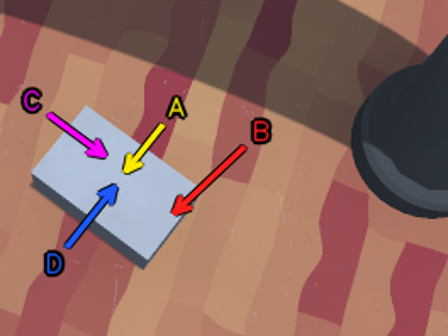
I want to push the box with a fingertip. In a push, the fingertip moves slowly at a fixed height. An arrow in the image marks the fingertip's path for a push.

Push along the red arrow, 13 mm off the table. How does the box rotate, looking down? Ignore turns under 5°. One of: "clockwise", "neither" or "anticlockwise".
clockwise
